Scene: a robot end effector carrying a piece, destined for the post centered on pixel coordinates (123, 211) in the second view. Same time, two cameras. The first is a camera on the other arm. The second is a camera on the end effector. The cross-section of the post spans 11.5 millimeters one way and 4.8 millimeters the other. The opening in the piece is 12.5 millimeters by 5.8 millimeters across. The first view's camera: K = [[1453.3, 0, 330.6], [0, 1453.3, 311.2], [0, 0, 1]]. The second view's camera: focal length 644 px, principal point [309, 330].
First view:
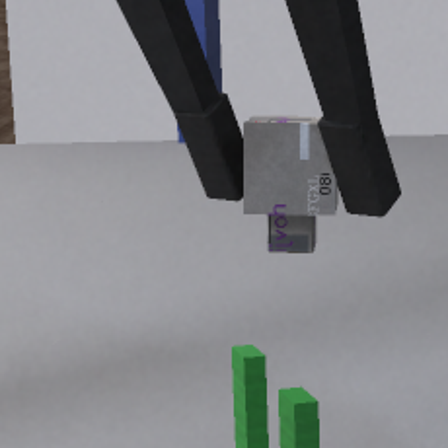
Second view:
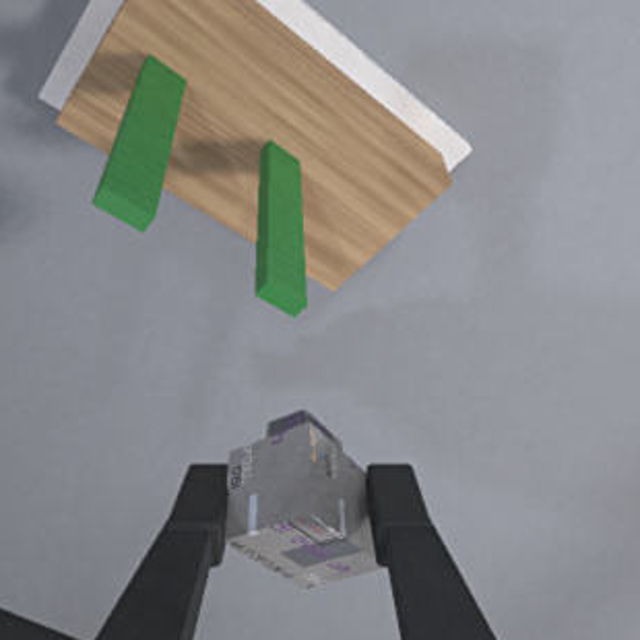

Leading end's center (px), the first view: [292, 247]
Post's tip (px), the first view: [297, 395]
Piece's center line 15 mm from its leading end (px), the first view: [292, 183]
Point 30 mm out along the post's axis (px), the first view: [293, 242]
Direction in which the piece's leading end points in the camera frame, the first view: [-0.01, 0.98, 0.18]
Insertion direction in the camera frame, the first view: [0.02, 0.98, 0.21]
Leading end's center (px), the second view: [305, 432]
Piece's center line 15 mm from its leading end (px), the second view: [306, 490]
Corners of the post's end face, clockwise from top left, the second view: [102, 187], [155, 217], [143, 233], [91, 204]
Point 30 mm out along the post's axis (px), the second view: [93, 314]
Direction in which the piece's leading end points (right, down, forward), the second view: [-0.02, -0.73, 0.68]
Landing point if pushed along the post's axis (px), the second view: [303, 372]
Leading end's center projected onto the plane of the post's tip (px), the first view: [294, 326]
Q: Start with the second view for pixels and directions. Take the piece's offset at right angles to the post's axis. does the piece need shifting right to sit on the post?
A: no
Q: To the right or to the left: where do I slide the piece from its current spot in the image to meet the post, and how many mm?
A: To the left, 43 mm
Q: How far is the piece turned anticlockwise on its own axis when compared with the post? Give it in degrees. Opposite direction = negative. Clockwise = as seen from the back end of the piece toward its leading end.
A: -19
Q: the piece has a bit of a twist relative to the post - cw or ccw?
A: cw
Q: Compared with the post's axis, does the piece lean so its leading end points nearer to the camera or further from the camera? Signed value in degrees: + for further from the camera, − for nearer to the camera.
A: -2
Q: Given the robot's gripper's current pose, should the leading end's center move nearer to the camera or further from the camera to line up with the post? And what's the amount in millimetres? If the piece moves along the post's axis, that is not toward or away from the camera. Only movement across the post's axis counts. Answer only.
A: 44 mm nearer
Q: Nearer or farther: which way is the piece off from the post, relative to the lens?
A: Farther
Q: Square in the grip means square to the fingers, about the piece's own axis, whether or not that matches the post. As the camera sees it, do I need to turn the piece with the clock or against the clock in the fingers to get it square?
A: with
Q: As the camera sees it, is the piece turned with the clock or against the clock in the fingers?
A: against
